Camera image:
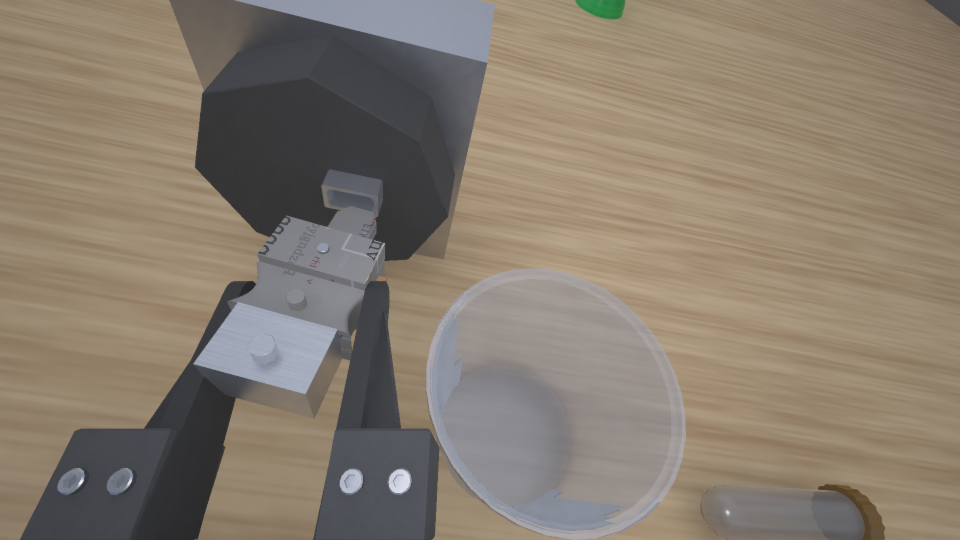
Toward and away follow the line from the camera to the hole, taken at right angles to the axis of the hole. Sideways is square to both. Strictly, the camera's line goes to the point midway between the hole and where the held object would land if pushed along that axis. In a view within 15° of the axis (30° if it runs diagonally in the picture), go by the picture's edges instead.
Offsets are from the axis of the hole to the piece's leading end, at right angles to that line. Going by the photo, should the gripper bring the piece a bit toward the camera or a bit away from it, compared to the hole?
A bit toward the camera, 1.3 mm.

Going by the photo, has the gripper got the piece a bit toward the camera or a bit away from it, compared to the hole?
A bit away from the camera, 1.3 mm.

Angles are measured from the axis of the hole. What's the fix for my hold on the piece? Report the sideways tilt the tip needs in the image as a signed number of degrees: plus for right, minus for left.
-8°

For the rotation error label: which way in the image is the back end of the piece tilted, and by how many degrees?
Left, 8°

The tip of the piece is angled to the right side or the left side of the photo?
It is angled to the right side.

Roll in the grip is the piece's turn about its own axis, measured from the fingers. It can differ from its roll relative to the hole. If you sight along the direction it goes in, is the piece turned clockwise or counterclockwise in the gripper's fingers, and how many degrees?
Clockwise, 11 degrees

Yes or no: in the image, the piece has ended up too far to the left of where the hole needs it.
No

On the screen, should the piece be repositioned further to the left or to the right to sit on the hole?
It should be repositioned further to the left.

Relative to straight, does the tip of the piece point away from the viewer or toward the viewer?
away

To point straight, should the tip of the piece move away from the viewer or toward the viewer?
toward
